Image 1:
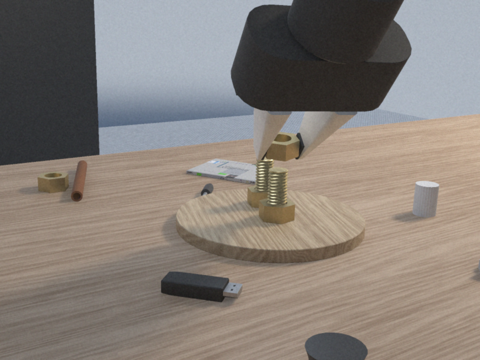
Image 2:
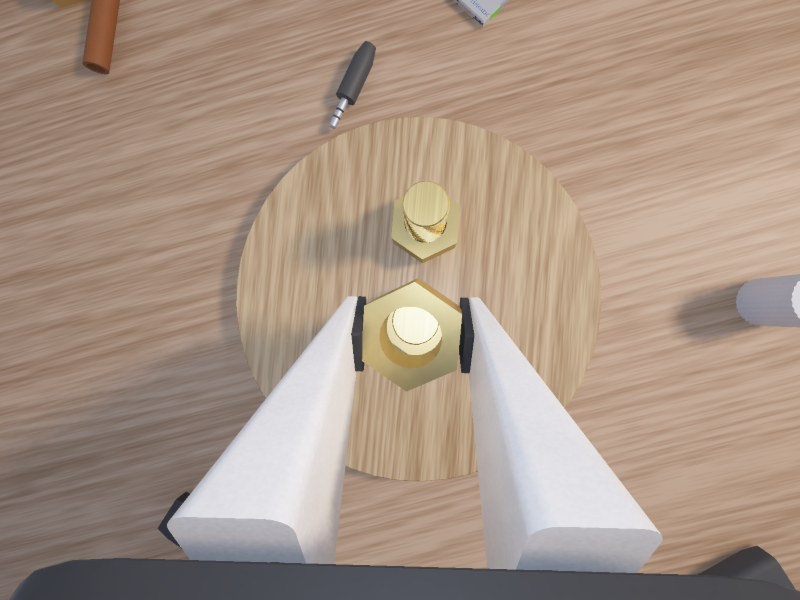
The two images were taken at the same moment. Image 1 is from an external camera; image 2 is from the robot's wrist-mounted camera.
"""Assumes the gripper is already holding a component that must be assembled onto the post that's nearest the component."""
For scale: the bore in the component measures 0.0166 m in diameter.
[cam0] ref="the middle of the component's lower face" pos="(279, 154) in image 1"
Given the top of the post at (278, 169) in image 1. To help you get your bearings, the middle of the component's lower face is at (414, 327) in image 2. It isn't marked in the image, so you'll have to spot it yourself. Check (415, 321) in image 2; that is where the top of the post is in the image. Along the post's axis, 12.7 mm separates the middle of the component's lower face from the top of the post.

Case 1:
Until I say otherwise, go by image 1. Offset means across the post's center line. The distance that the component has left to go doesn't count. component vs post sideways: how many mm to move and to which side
1 mm, left
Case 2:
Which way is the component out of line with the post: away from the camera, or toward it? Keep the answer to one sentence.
It is out of line toward the camera.
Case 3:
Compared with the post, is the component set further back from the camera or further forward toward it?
Further forward
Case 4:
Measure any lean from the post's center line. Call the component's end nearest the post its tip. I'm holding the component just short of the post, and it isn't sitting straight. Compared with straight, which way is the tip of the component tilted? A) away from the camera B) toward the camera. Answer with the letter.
A
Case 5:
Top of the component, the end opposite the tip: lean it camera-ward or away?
Away
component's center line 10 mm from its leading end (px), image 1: (280, 142)
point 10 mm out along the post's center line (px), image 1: (279, 157)
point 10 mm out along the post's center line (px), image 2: (414, 321)
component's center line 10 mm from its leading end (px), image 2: (411, 334)
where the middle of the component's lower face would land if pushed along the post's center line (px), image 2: (415, 326)
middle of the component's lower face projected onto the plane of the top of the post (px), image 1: (279, 170)
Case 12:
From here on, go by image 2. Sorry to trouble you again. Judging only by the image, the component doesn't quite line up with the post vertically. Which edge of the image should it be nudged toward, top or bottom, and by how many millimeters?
Top, 2 mm
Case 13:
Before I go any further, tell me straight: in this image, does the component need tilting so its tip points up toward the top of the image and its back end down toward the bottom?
No
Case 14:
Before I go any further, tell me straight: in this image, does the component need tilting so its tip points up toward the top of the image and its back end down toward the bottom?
No
